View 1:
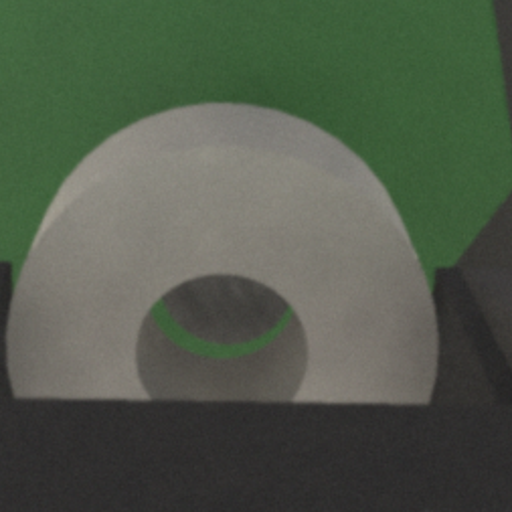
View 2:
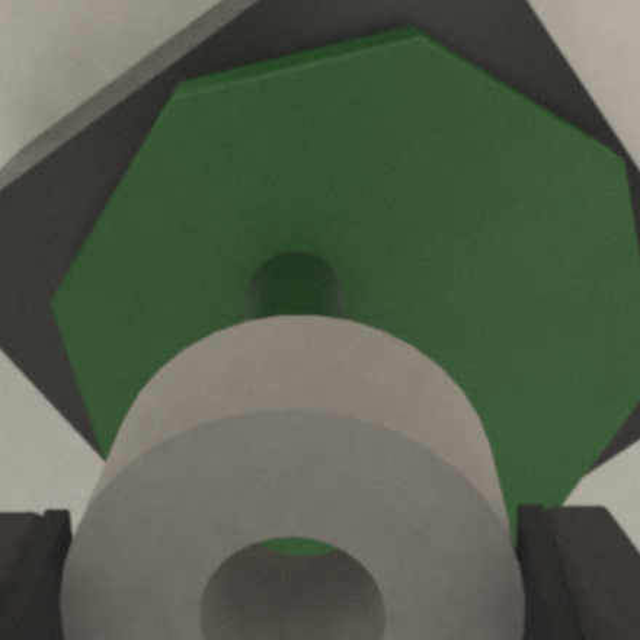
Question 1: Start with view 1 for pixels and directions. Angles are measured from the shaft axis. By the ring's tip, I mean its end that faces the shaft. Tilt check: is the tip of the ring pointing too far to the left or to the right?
left
